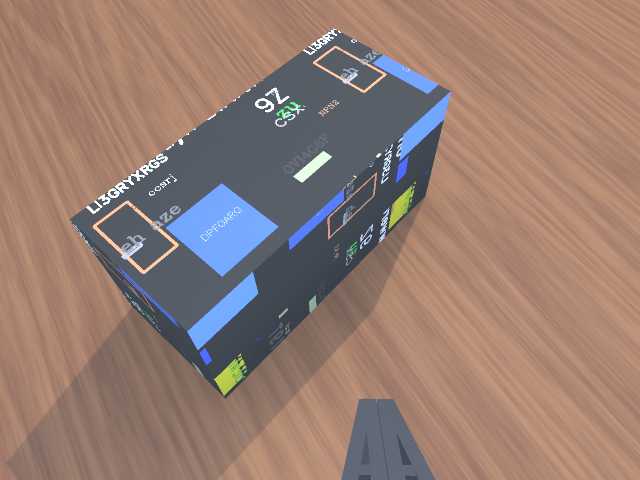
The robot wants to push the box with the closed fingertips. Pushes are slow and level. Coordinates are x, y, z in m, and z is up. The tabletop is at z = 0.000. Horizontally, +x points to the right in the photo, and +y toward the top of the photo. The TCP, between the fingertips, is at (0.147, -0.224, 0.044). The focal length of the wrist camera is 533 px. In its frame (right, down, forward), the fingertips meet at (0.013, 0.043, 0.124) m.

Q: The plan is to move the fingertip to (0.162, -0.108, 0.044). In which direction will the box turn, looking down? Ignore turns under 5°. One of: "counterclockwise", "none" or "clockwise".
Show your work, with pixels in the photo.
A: The push goes from (375, 426) to (398, 85).
In the photo, it goes mostly up.
The center of mass is at (282, 205). Projected to the push's height, it's at (278, 174).
The push's line passes right of the center of mass.
Pushing up, right of the center of mass, turns it counterclockwise.
Answer: counterclockwise

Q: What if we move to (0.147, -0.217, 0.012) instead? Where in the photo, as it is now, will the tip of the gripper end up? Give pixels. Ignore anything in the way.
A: (366, 429)

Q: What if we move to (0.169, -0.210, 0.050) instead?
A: (467, 357)

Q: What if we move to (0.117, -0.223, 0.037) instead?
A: (252, 429)

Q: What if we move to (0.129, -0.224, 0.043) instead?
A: (296, 427)
